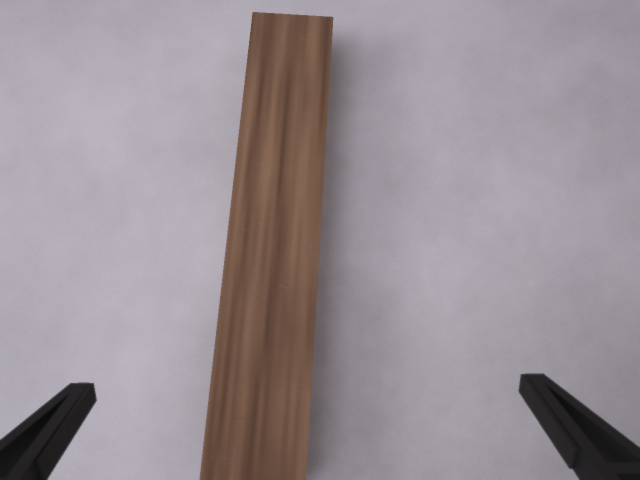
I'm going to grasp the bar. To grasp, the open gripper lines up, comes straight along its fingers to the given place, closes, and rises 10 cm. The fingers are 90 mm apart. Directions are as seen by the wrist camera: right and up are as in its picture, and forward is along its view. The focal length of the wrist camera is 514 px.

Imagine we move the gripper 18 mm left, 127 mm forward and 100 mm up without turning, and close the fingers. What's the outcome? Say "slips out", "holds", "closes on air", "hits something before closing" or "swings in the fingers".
holds

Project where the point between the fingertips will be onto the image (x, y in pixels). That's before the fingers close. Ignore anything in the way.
[275, 89]

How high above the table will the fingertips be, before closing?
10 mm
